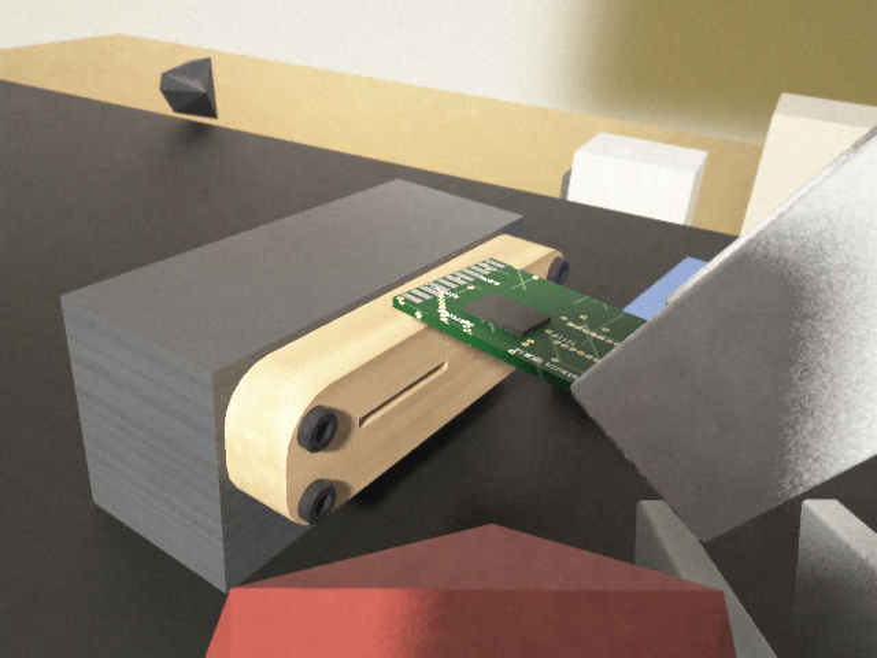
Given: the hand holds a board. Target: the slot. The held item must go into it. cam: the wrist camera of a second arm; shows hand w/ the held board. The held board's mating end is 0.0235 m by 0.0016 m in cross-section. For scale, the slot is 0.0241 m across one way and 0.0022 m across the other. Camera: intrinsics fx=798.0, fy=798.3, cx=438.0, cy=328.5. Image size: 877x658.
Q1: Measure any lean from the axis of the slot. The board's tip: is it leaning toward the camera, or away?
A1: away
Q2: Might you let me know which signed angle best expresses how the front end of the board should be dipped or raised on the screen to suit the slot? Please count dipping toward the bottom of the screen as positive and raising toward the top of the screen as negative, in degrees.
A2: +4°
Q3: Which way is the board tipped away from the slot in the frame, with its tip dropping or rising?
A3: rising
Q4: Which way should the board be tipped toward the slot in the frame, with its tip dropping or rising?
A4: dropping
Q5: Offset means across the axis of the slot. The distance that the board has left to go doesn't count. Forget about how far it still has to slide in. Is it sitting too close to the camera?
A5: Yes
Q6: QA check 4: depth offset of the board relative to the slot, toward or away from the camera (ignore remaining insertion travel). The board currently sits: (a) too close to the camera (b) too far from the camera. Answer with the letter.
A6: a
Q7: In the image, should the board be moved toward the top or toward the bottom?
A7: Bottom
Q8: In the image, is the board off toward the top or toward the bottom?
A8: Top
